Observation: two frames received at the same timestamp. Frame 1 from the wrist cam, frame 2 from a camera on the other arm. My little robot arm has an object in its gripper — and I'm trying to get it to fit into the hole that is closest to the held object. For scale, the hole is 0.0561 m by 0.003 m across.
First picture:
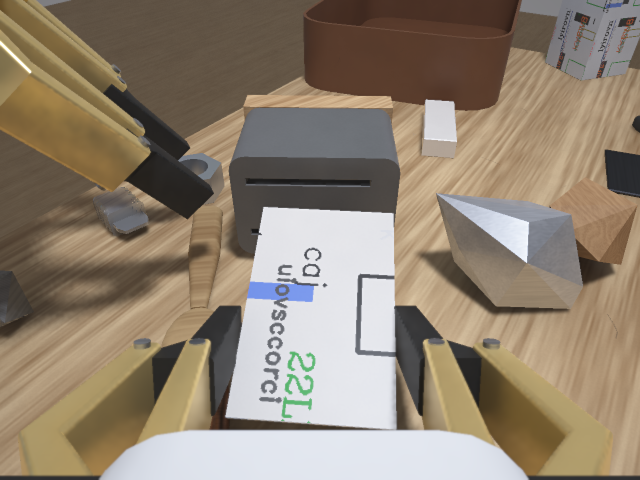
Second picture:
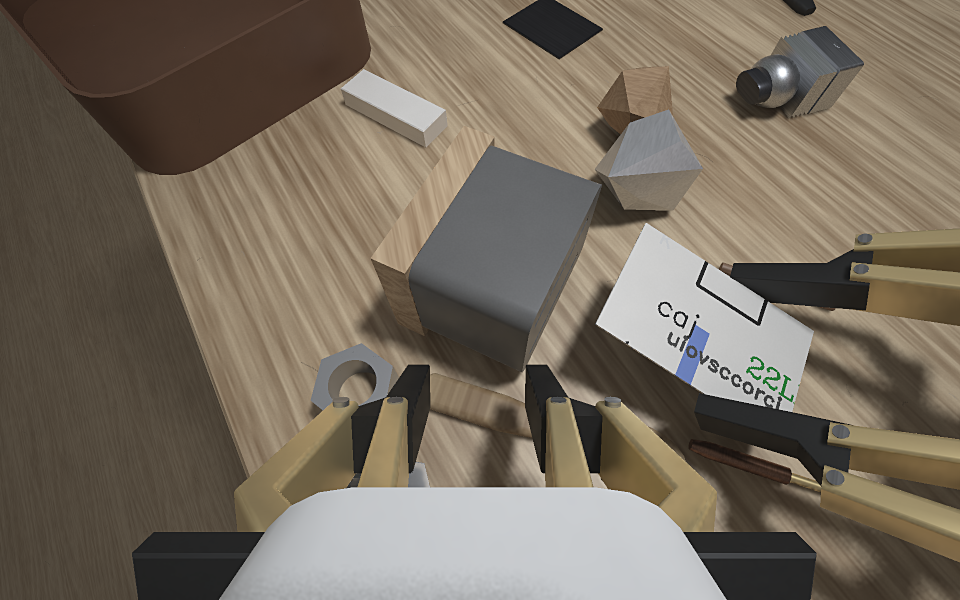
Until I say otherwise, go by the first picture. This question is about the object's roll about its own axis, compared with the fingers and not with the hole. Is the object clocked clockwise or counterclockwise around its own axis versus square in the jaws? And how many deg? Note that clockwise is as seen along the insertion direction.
counterclockwise, 1 deg
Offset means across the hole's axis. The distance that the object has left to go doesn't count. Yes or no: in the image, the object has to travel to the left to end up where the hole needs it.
Yes
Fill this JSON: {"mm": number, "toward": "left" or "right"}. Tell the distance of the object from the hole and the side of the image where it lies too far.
{"mm": 9.5, "toward": "right"}
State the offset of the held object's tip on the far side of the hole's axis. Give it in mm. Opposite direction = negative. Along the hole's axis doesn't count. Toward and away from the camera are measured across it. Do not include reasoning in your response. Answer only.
-0.7
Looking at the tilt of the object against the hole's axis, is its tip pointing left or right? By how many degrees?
right, 2 deg
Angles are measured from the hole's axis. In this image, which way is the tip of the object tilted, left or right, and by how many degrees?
Right, 2 degrees
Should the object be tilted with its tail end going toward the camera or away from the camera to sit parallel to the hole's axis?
toward
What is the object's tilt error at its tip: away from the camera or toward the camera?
The tip is off by 16° toward the camera.
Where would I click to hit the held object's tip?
(328, 210)
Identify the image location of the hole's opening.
(307, 182)
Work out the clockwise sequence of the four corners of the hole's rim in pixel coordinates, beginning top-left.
(245, 179), (370, 180), (369, 186), (246, 184)
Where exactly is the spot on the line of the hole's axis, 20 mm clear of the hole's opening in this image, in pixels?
(305, 208)
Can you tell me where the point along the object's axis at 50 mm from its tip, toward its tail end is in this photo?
(318, 320)
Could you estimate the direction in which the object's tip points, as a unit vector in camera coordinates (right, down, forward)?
[0.08, -0.82, 0.57]
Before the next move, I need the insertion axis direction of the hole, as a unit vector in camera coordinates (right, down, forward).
[0.03, -0.63, 0.78]
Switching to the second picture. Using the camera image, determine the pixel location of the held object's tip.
(621, 270)
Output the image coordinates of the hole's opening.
(563, 269)
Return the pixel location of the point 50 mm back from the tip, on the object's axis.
(725, 337)
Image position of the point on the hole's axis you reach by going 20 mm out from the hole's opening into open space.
(610, 288)
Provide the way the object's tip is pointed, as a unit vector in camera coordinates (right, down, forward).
[-0.84, -0.54, -0.01]
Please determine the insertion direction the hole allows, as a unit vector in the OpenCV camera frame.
[-0.89, -0.39, 0.22]
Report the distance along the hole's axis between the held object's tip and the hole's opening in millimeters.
21.5 mm
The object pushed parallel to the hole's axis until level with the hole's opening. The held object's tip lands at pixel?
(571, 251)
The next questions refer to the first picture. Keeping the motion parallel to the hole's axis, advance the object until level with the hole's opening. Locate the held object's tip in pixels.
(328, 182)
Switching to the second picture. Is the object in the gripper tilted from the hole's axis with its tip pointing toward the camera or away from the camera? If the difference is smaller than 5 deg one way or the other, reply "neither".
toward
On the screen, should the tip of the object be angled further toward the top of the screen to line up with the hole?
No
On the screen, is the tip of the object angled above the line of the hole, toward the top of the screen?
Yes
